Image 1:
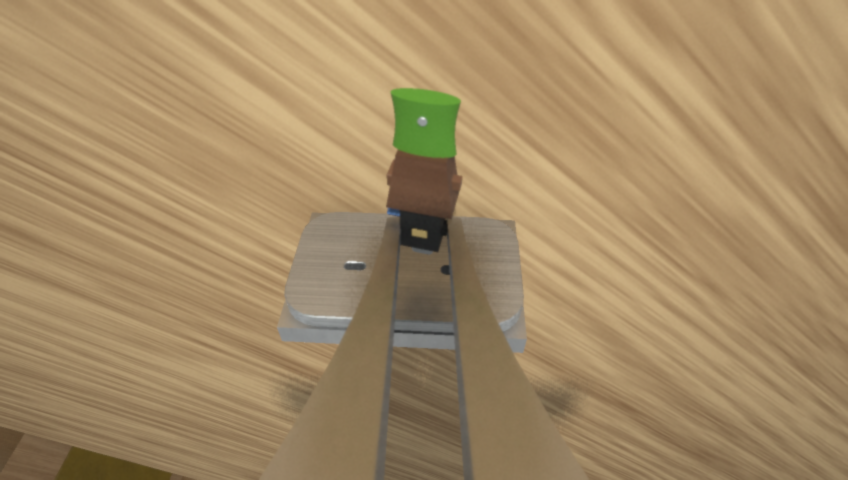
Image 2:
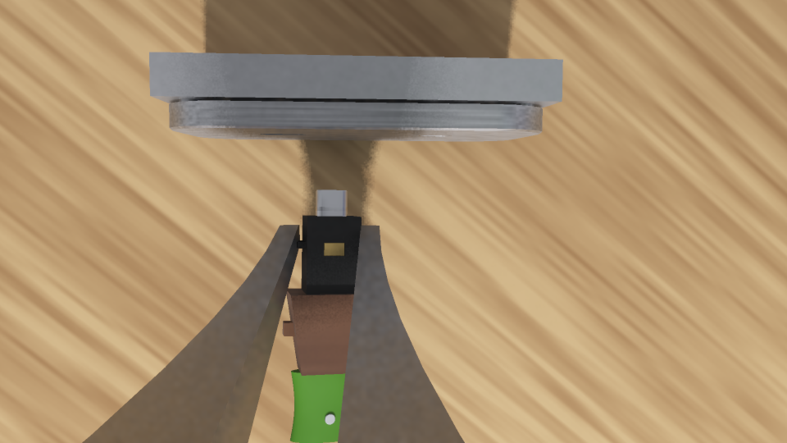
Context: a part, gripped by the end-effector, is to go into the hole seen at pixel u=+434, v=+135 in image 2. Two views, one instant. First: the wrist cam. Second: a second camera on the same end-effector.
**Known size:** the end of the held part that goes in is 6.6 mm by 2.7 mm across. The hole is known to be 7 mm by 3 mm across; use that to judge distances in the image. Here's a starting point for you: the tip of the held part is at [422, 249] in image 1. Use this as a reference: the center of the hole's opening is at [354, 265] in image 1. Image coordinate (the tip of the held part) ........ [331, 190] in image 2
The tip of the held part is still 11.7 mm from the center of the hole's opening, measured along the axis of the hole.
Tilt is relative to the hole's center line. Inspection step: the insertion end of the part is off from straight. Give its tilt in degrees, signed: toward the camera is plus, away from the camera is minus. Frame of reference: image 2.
-2°
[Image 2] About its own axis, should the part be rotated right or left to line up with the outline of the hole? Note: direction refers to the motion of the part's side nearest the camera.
left
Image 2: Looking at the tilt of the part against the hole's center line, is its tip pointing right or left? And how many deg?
right, 1°
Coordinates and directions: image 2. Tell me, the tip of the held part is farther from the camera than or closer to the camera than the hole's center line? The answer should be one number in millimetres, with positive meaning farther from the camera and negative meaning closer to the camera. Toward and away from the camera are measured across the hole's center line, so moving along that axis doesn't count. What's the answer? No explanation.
-4
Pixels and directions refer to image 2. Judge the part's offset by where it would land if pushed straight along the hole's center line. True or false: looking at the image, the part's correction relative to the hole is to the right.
True
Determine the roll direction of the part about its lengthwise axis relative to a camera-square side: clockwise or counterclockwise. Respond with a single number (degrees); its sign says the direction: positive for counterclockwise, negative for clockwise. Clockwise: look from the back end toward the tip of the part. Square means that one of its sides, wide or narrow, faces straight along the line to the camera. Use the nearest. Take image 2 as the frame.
-9
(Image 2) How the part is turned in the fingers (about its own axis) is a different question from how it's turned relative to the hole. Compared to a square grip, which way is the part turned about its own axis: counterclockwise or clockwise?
clockwise
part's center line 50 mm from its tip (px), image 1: [425, 107]
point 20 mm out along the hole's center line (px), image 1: [348, 221]
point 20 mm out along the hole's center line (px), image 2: [433, 228]
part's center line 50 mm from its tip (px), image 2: [327, 425]
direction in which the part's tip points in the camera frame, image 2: [0.02, -1.00, -0.03]
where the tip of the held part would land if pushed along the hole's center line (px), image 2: [331, 134]
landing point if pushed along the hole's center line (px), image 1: [422, 274]
